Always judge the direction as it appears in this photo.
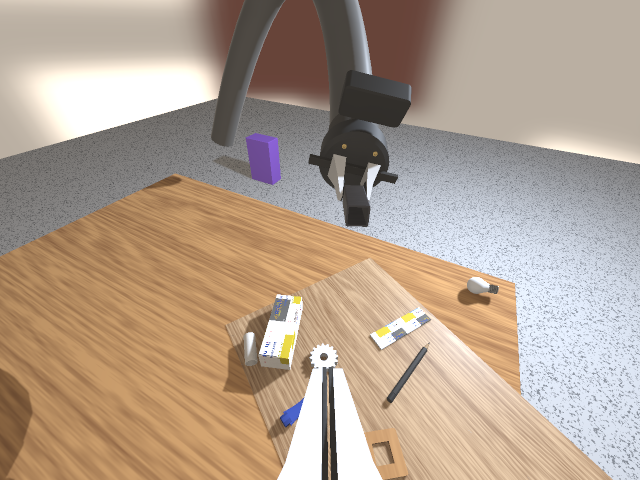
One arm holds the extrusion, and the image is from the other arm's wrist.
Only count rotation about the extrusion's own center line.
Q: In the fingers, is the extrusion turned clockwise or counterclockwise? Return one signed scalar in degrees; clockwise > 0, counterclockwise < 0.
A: -11

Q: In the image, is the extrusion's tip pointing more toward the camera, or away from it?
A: toward
